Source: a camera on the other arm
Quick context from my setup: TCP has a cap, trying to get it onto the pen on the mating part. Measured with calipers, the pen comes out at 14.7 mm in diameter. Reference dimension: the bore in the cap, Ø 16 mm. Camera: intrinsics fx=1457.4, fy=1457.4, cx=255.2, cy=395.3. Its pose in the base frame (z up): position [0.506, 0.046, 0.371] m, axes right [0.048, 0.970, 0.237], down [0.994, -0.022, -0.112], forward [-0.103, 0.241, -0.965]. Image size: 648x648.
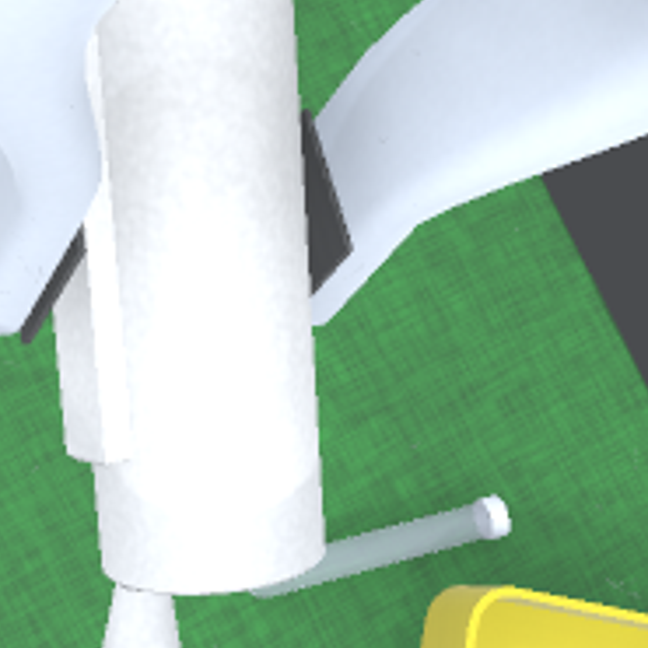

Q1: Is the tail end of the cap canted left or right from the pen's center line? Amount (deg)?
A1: 6 degrees left
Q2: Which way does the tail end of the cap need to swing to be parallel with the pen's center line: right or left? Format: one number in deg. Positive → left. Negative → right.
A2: -6
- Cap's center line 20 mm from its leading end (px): (196, 323)
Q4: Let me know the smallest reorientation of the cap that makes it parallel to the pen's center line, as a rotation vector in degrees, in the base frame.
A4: [-2, 3, -5]
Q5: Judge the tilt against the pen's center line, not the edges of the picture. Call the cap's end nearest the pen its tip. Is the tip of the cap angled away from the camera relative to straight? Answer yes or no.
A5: no
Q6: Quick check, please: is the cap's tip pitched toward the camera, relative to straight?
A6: Yes
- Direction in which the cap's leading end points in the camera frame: [0.07, 0.98, 0.20]
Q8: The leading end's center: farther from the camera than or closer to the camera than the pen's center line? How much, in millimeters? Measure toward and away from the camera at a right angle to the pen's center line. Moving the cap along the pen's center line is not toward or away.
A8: 2.8 mm farther
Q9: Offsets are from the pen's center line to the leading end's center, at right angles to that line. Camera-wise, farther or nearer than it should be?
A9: Farther
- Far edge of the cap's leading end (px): (212, 527)
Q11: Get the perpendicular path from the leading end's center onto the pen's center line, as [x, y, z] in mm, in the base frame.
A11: [0.5, -6.3, 1.5]
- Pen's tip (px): (142, 581)
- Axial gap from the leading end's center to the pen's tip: 1.1 mm
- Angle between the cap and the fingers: 56 degrees
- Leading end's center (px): (214, 558)
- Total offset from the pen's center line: 6.5 mm
